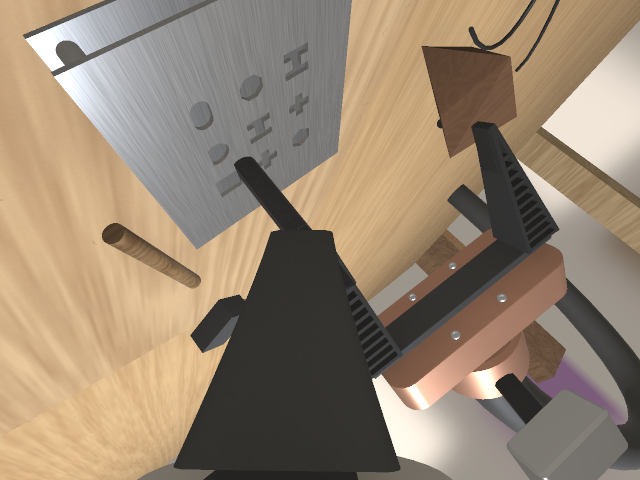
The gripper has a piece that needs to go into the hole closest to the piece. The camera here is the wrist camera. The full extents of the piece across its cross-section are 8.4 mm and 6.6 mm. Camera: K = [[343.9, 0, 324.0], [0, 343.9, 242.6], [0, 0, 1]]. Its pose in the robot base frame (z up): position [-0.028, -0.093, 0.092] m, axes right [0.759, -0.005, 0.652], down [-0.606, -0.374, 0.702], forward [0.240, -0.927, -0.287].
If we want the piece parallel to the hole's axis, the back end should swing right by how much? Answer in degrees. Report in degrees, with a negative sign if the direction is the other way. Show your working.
Tip at (242, 166)
20 mm back along its center line: (279, 212)
If it were straight, that would be at (282, 210)
The difference has a component of 4.1 px left
At about 3.46 px/mm, that's 4.1 / 3.46 = 1.2 mm
Its back end leans asin(1.2 / 20) = 3° that way, so its tip points right
Final answer: 3
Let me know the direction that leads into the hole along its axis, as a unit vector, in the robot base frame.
[0.00, 0.00, -1.00]
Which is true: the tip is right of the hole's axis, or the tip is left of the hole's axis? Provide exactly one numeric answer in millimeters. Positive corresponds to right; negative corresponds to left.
3.4
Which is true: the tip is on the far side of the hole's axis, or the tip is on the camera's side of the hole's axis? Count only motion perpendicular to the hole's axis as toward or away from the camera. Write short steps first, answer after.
Tip at (242, 166), hole at (217, 154)
Gap along the axis ≈ 13.1 mm
Pushed straight in, it lands at (218, 140)
Its miss has a component of 10.4 px towards the camera
Scale that way ≈ 2.11 px/mm
Offset = 10.4 / 2.11 = 4.9 mm
Final answer: camera's side
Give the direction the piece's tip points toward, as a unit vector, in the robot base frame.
[0.06, -0.01, -1.00]
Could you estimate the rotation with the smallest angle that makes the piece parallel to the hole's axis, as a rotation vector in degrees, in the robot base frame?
[1, 4, 0]
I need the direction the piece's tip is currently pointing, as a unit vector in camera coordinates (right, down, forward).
[-0.60, -0.74, 0.31]
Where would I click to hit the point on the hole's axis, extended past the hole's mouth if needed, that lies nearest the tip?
(240, 180)
